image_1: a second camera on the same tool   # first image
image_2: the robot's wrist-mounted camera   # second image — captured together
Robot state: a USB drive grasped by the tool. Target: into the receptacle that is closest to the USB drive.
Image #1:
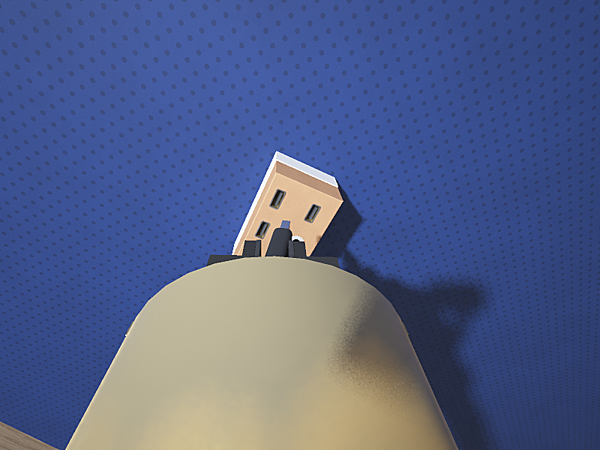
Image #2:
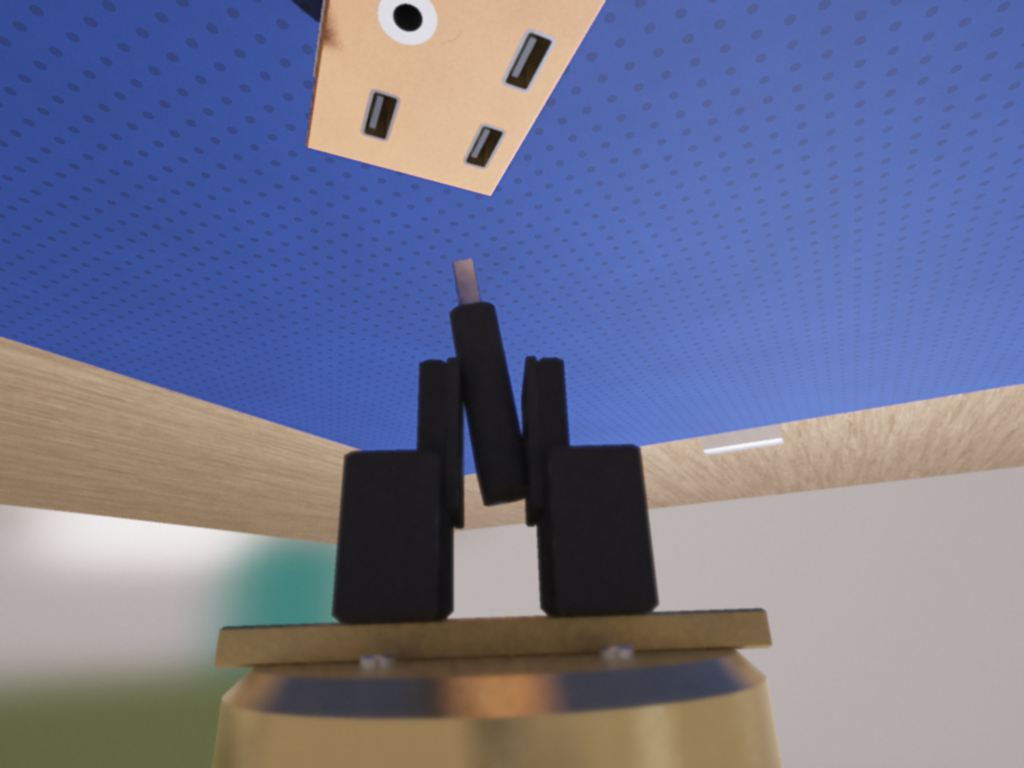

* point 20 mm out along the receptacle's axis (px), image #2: [485, 213]
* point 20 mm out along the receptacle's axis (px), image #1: [277, 214]
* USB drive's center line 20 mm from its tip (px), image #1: [280, 250]
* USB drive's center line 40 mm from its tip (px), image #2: [496, 446]
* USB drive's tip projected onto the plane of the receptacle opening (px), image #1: [285, 200]
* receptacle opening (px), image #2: [483, 147]
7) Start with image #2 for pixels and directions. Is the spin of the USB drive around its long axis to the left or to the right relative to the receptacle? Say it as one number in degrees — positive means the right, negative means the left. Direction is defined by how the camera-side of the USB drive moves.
-22.3
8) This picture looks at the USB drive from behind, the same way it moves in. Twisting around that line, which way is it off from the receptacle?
Counterclockwise.
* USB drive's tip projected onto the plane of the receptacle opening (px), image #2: [463, 146]
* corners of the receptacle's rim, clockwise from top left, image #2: [483, 125], [503, 131], [484, 167], [465, 162]
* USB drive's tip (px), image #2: [464, 274]
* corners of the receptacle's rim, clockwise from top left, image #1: [277, 189], [285, 192], [277, 208], [269, 205]
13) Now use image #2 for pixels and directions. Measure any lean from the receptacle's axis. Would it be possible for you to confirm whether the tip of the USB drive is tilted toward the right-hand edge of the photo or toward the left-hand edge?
It is tilted toward the left-hand edge.
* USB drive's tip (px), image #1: [286, 229]
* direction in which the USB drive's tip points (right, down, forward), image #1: [0.10, -0.50, 0.86]
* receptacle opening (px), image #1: [277, 199]
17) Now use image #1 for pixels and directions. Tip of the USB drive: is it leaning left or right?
Right.
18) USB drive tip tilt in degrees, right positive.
9.1
